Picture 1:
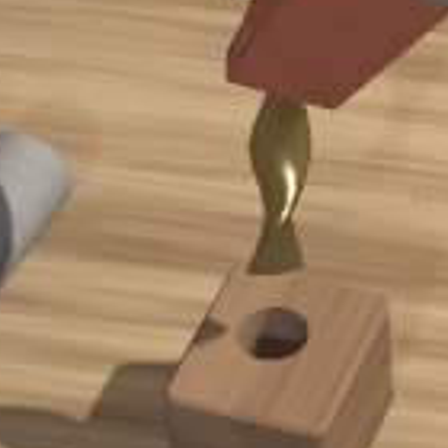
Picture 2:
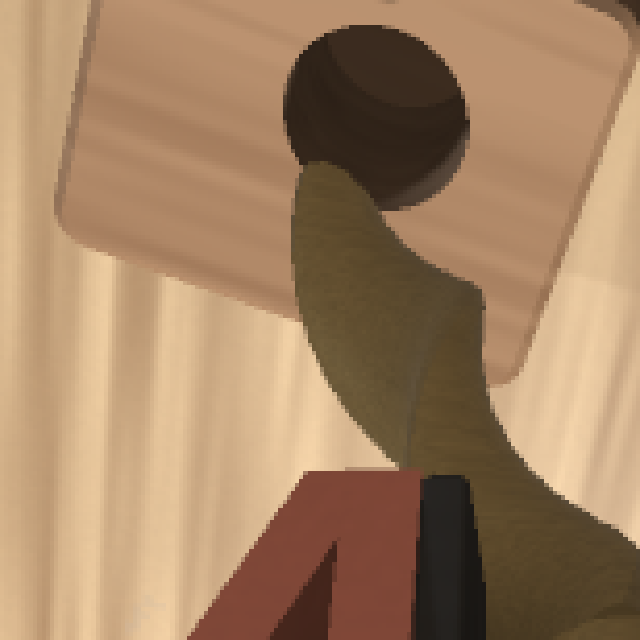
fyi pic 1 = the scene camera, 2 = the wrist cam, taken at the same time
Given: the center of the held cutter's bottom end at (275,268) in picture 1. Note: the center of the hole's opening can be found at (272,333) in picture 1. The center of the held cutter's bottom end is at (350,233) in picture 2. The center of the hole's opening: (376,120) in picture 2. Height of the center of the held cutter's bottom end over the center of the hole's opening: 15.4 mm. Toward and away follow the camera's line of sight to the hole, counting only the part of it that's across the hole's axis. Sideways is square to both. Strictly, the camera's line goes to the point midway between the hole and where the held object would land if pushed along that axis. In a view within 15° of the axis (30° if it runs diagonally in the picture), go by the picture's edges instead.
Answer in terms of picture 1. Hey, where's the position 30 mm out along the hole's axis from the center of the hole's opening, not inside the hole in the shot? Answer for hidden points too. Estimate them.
(261,205)
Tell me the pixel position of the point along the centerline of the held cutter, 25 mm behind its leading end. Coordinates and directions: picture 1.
(280,127)
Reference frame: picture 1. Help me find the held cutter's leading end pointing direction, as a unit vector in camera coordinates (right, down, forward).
[-0.10, 0.92, 0.37]
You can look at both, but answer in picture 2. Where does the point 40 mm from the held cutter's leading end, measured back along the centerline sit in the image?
(562,633)
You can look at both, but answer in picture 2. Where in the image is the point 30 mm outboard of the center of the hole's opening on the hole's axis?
(314,318)
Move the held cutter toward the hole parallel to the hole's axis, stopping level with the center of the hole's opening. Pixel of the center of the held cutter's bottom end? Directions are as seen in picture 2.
(378,140)
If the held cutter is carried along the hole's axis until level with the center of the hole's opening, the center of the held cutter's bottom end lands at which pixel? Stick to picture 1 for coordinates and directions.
(280,333)
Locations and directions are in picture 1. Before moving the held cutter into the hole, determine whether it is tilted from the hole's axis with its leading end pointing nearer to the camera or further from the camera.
nearer
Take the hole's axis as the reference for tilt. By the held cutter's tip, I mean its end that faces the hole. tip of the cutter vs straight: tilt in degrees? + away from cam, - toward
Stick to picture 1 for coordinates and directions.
-20°
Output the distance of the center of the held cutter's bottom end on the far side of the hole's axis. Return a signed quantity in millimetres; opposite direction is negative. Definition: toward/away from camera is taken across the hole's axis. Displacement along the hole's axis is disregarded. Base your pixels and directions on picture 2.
1.2
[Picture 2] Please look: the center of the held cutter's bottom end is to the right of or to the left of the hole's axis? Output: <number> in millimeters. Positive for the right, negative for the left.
0.5
